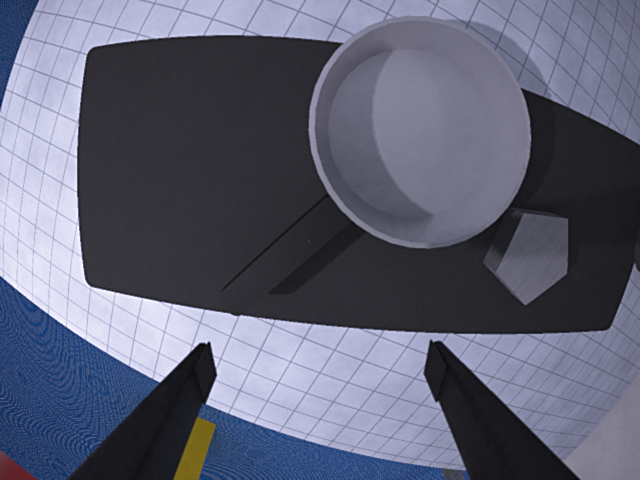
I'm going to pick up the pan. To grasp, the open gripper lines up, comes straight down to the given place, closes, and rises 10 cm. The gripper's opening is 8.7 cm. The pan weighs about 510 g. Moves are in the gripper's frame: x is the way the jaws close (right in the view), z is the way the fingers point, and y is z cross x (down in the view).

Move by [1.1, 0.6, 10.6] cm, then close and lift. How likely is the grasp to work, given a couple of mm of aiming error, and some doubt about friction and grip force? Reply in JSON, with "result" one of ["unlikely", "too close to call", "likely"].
{"result": "unlikely"}
